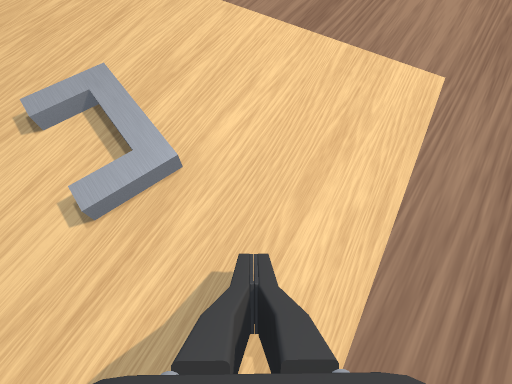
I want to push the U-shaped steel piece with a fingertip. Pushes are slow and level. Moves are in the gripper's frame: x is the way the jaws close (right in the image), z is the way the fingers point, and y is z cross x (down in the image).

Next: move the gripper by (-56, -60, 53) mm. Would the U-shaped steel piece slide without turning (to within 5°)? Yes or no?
No

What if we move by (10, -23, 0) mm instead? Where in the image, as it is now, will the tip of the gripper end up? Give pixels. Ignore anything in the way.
(278, 225)
